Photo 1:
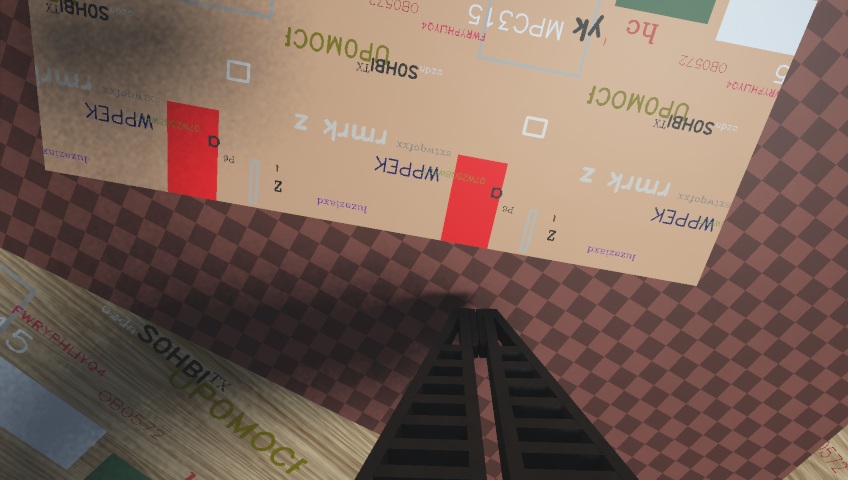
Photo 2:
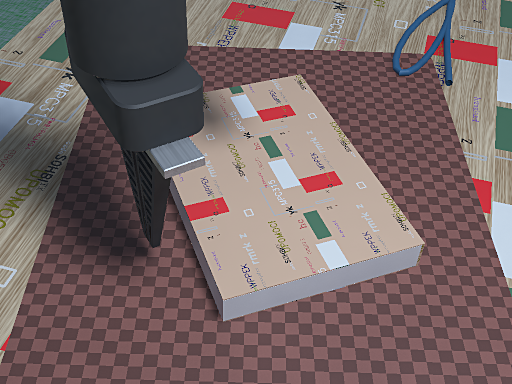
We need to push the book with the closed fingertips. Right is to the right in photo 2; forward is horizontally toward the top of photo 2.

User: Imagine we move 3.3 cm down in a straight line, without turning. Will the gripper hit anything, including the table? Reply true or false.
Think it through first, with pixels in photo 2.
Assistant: Path of the gripper's tip: (151, 239) to (155, 271)
Height above the table: 1.7 cm to -1.6 cm
After 1.7 cm, a finger hits the table at (157, 257).
Answer: true
